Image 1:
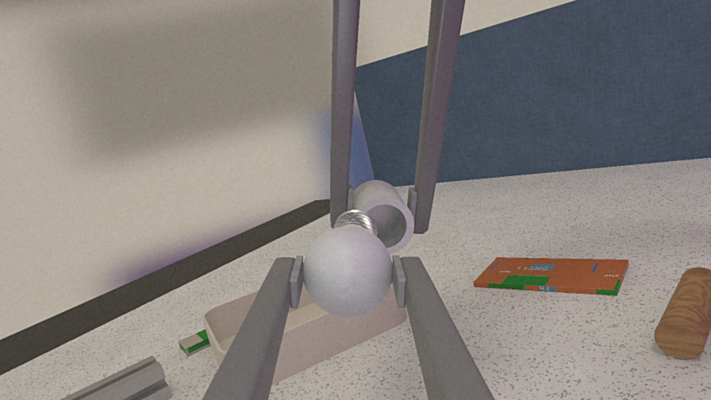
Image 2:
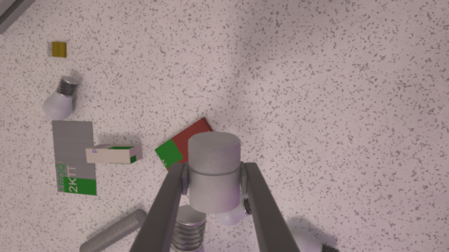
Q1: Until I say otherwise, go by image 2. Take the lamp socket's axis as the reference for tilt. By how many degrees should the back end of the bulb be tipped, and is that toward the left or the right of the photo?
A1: 8°, toward the right.
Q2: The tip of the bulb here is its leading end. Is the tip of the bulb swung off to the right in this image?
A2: Yes.
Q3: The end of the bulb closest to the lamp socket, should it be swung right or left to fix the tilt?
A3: It should be swung left.
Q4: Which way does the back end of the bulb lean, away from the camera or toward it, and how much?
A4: Away from the camera, 4 degrees.
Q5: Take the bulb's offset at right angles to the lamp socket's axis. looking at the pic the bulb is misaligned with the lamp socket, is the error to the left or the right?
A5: to the left
